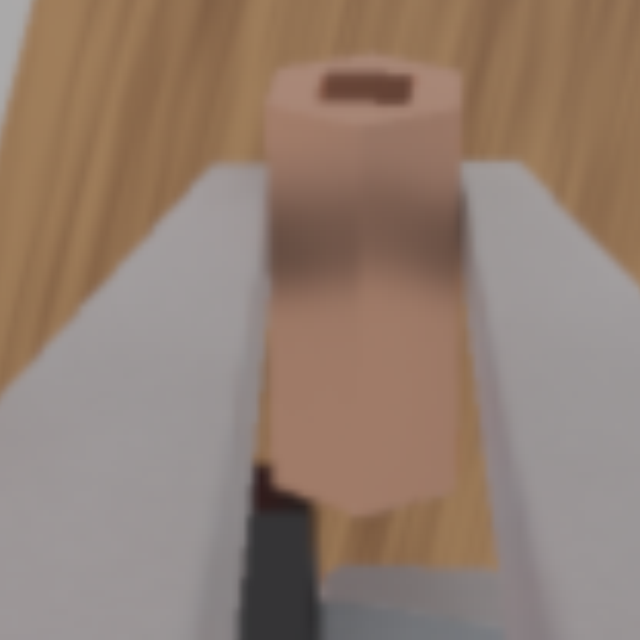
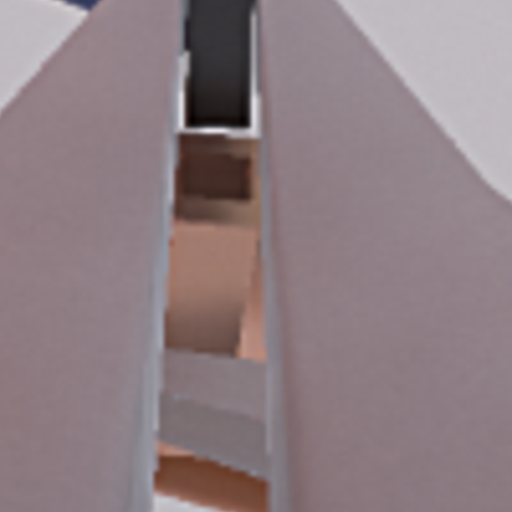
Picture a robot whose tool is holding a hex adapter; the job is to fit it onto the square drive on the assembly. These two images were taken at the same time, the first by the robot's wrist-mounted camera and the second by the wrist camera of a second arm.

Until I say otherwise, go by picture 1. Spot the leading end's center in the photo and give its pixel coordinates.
(367, 464)
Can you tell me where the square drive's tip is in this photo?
(272, 487)
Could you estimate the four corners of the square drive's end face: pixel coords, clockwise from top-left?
(236, 461), (317, 463), (310, 514), (225, 512)
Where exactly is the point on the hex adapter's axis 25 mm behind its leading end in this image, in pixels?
(366, 150)
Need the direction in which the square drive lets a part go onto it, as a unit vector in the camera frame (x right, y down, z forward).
[0.02, 0.92, 0.39]
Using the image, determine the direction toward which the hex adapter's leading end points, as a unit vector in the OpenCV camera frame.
[0.00, 0.96, 0.29]
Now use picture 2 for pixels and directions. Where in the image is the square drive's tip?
(218, 108)
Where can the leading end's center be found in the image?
(217, 175)
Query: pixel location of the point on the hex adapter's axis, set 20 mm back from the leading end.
(193, 333)
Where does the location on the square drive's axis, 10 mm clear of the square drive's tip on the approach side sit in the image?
(217, 188)
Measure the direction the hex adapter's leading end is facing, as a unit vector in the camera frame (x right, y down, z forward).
[0.13, -0.88, -0.45]
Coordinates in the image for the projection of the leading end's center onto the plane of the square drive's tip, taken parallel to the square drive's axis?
(217, 156)
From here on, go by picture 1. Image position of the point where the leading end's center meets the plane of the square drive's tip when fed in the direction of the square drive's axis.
(368, 489)
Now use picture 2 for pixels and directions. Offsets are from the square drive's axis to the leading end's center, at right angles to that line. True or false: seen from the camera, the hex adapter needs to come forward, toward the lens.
False
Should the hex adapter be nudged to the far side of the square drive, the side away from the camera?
Yes
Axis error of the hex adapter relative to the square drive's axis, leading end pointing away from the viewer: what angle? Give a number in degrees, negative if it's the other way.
0
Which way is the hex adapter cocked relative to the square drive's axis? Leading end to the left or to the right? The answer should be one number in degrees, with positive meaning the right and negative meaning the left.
6
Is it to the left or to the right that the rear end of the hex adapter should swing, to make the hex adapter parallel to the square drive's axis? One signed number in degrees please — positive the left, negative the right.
-6
